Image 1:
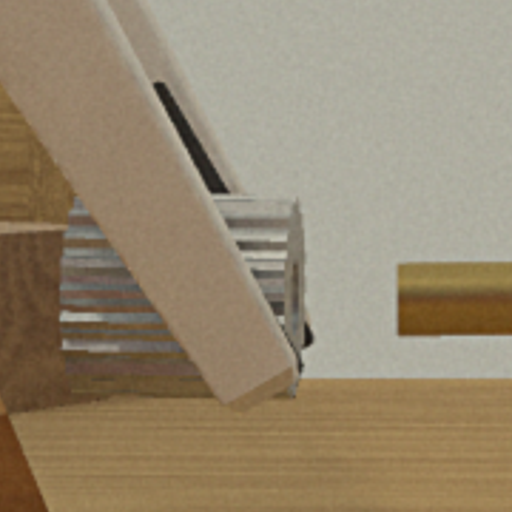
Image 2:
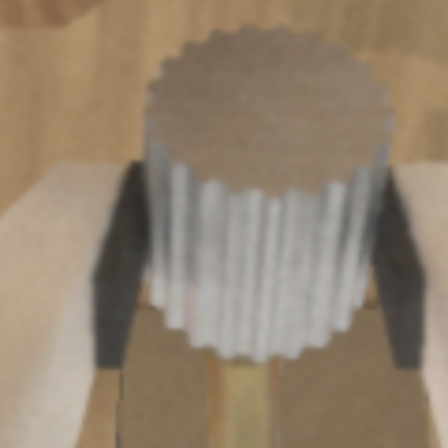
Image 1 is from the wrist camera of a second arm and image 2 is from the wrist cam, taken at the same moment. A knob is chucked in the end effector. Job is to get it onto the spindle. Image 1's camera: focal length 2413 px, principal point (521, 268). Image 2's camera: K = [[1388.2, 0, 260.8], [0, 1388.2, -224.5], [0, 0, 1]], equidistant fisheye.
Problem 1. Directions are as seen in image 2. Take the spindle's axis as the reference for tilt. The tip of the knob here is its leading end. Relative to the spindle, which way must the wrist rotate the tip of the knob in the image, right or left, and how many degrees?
Right, 3 degrees
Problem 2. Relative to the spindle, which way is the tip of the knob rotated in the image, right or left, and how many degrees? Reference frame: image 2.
Left, 3 degrees
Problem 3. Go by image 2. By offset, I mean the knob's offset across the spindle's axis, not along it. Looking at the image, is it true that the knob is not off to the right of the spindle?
No
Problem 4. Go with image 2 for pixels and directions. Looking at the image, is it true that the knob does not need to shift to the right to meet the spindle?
Yes
